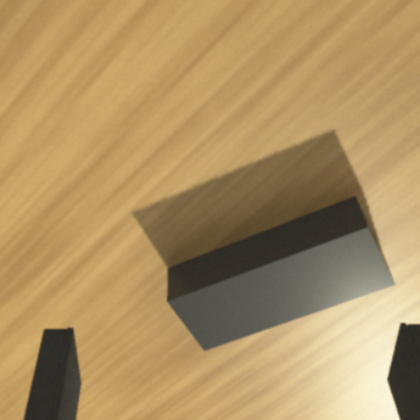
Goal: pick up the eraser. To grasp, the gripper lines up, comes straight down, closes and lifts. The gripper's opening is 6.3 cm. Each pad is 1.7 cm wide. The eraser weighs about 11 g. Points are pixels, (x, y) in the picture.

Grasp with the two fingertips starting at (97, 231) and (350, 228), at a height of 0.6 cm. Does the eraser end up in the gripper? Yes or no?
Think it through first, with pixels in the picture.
Way in: a finger hits the eraser at (351, 267).
Answer: No
